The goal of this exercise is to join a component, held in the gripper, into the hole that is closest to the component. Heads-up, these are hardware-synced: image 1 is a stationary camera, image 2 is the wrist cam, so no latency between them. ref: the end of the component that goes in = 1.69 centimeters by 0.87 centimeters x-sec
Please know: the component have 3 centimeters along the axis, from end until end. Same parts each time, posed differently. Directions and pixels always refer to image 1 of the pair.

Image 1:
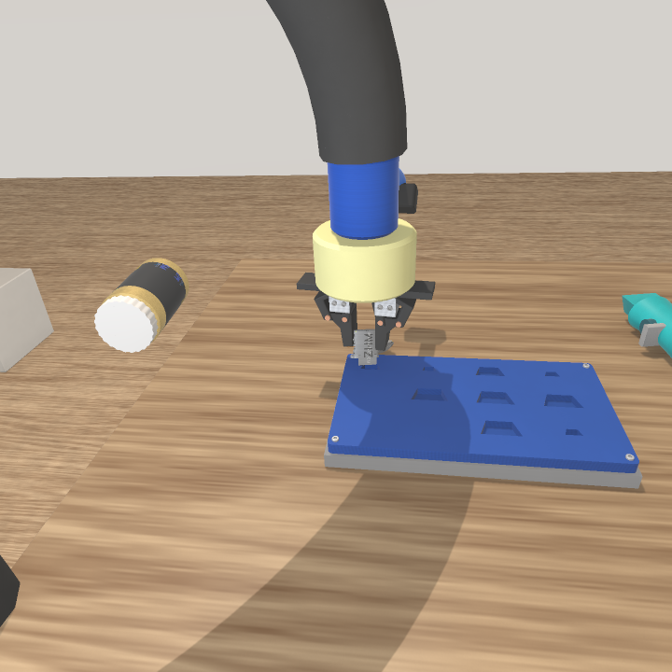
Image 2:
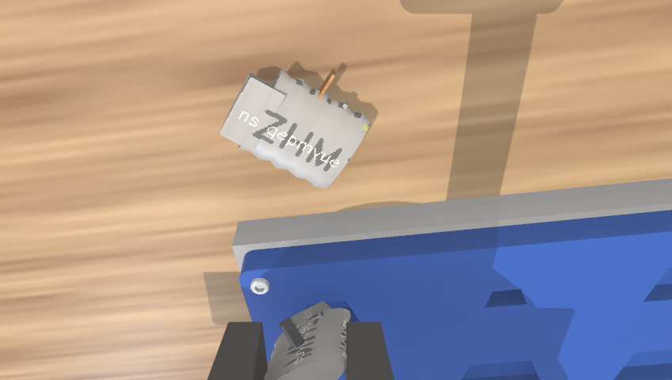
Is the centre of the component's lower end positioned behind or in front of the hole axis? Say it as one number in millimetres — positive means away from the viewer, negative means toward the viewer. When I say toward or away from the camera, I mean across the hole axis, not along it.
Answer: 0
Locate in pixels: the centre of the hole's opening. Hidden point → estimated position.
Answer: (370, 366)
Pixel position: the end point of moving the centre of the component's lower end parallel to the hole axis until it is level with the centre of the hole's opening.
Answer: (366, 366)

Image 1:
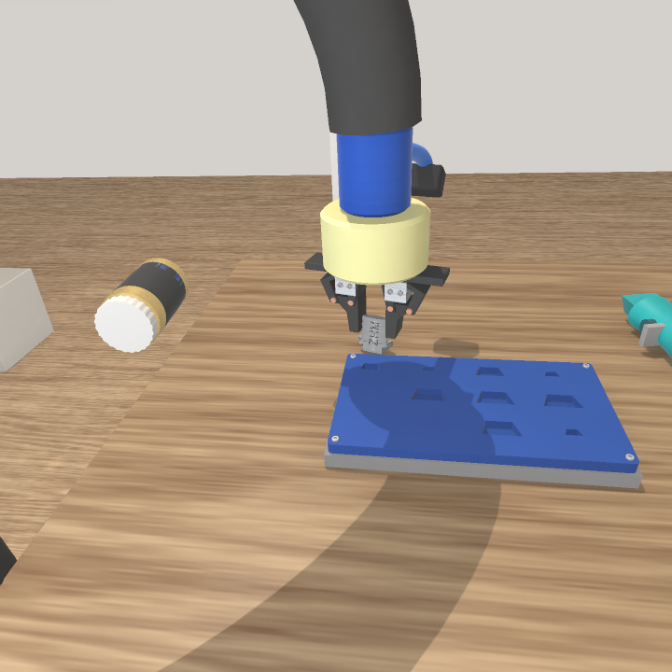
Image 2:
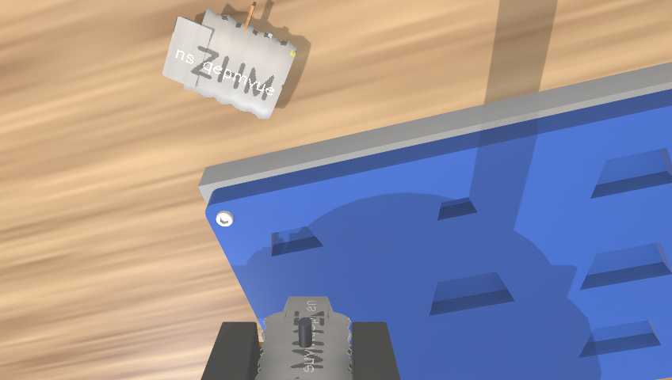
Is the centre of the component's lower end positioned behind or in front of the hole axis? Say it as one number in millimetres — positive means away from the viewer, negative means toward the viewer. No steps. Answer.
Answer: -8
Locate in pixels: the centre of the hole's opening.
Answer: (370, 366)
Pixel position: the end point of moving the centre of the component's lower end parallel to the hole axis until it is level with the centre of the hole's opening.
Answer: (373, 371)

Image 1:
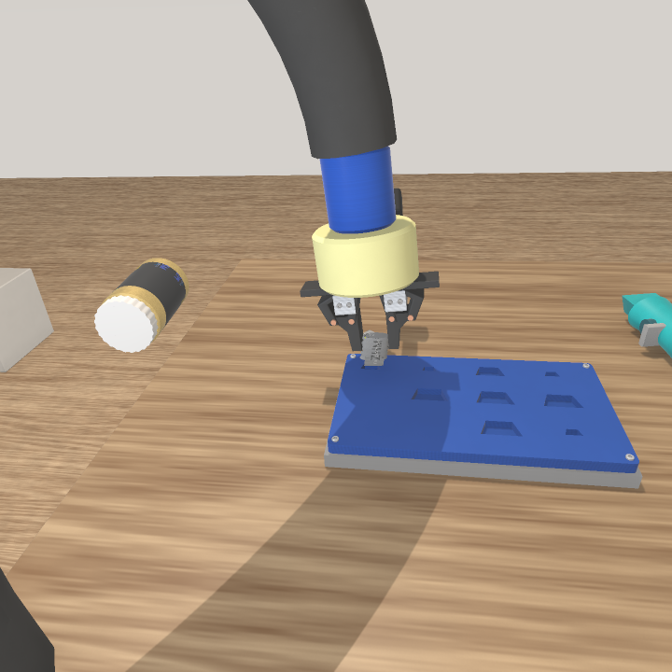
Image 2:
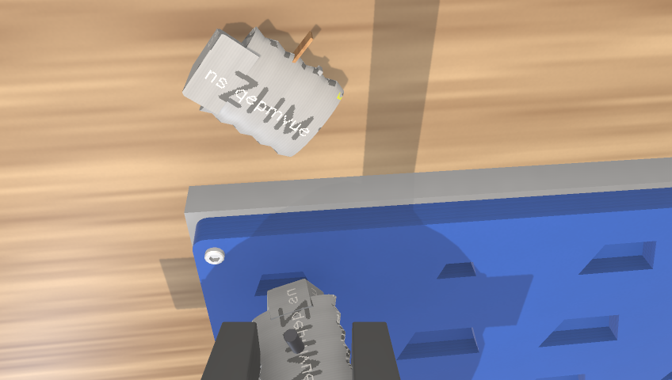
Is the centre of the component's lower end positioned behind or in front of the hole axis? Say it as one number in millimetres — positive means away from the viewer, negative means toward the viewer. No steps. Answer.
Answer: 0
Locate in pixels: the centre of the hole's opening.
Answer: (370, 366)
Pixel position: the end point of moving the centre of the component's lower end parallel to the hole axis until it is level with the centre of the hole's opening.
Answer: (372, 366)
